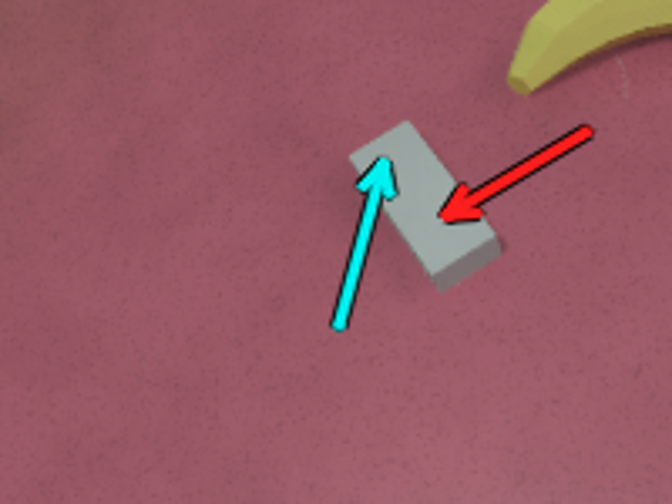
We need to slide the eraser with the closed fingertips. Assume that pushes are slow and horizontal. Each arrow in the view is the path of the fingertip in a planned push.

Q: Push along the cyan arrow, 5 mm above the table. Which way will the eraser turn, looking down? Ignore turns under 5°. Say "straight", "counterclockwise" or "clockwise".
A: clockwise
